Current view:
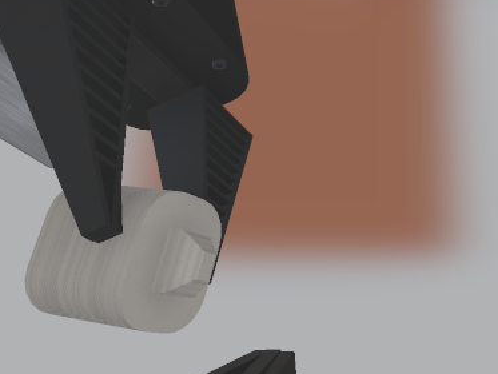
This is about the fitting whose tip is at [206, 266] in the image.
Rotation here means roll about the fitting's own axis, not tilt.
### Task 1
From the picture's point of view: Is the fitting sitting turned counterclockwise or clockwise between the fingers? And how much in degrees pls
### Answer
counterclockwise, 11°

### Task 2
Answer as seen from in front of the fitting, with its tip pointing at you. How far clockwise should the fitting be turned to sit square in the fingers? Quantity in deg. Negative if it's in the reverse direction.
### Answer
+11

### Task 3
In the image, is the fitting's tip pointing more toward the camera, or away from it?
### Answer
toward

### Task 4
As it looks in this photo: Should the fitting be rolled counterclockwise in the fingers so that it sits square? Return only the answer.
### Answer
no
